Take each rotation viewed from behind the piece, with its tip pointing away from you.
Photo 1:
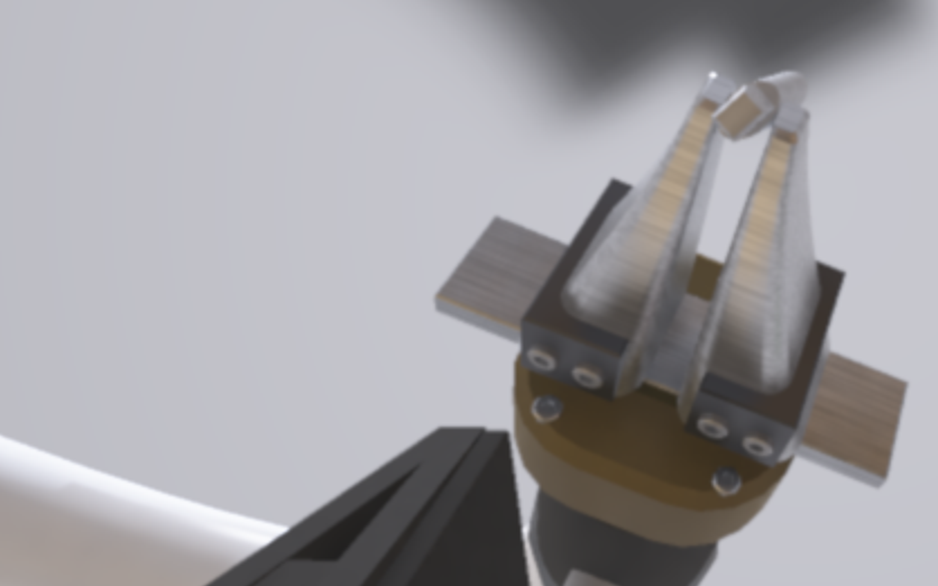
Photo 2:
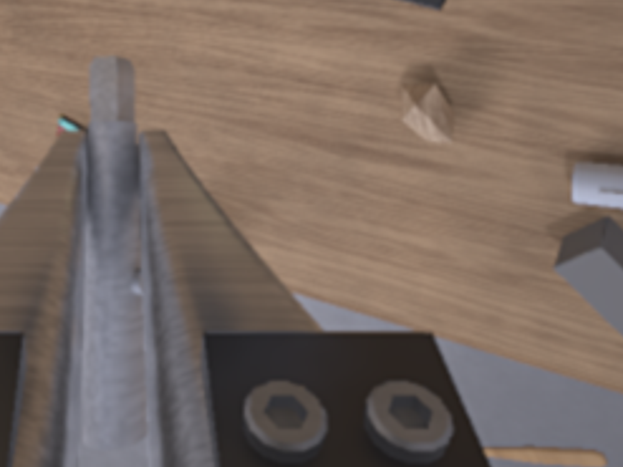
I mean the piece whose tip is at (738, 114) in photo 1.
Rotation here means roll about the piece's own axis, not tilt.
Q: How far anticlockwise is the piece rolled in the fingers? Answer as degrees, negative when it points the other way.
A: 27
